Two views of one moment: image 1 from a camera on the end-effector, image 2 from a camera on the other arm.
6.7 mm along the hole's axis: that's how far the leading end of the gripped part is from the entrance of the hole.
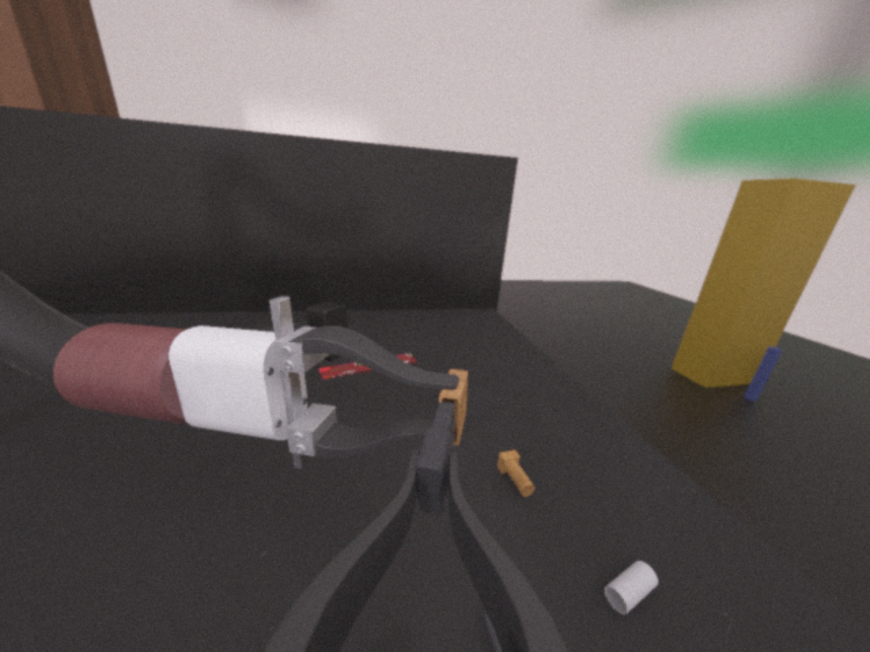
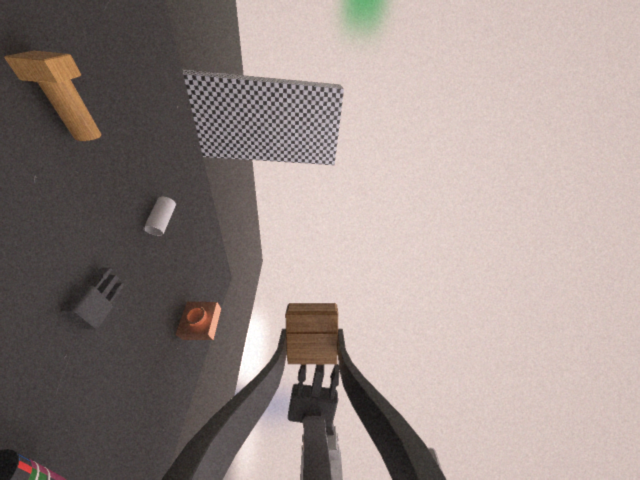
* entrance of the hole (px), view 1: (449, 420)
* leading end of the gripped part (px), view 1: (447, 420)
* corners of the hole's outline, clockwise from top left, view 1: (441, 397), (458, 399), (456, 443), (440, 440)
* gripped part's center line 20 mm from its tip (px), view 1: (439, 452)
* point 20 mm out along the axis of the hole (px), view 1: (442, 445)
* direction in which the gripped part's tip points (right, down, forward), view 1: [0.21, -0.45, 0.87]
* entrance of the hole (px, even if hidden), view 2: (312, 357)
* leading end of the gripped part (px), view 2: (320, 366)
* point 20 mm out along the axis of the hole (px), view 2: (312, 384)
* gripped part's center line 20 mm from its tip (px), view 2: (315, 392)
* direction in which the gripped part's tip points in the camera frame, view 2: [0.17, -0.95, -0.26]
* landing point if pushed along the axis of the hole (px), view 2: (320, 357)
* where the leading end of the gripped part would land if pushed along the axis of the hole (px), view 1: (449, 412)
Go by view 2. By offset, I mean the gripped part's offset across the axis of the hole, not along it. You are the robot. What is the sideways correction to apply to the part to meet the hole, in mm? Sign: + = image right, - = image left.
-5 mm
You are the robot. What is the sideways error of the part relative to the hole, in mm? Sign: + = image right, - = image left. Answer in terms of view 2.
+5 mm
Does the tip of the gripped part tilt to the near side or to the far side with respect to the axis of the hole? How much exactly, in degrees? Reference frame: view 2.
0°
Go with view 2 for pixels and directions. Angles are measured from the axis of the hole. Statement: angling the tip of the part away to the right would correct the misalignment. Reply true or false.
false
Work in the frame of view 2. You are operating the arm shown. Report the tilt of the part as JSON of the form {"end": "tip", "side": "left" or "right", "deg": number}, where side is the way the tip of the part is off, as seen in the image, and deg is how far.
{"end": "tip", "side": "right", "deg": 10}
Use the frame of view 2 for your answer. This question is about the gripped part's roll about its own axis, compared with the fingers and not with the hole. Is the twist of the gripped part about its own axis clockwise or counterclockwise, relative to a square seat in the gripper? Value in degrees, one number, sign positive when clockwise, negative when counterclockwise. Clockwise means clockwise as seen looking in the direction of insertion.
-2
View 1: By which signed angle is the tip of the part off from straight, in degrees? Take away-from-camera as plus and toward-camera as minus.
-9°
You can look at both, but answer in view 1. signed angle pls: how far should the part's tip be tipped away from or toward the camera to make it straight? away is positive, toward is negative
+9°
